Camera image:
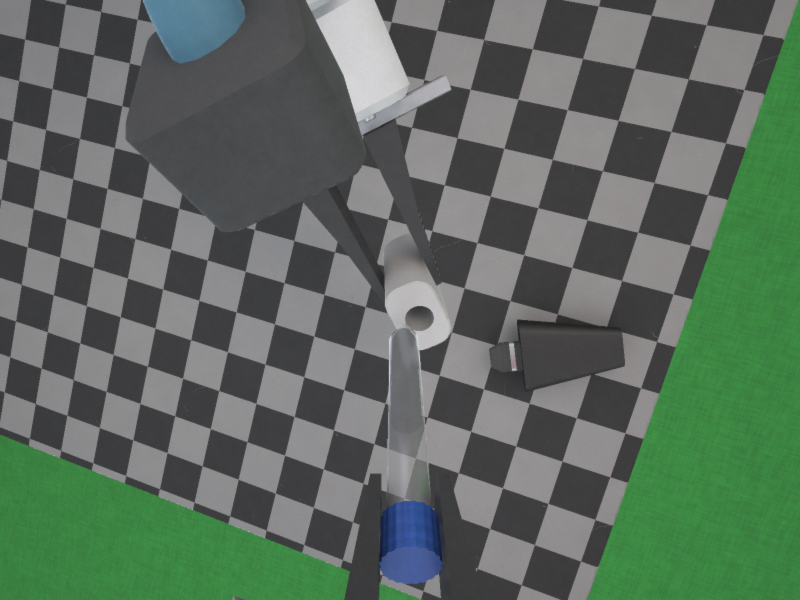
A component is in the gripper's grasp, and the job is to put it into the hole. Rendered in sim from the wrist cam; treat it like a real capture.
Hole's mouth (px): [419, 318]
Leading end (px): [403, 326]
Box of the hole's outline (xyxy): [404, 305, 433, 331]
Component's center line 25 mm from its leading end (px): [404, 360]
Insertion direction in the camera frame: [-0.04, -0.45, 0.89]
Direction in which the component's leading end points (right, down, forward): [-0.01, -0.49, 0.87]
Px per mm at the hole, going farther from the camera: 2.0
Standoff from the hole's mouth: 0.2 mm
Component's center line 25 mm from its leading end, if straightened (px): [406, 358]
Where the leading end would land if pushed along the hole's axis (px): [403, 326]
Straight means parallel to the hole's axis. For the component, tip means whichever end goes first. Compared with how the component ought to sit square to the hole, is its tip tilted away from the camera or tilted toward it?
Toward it
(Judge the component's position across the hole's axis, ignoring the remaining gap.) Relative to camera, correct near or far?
Near
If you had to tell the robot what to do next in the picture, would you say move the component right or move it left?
I'd say move it right.
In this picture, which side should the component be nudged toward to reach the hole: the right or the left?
It should be nudged toward the right.
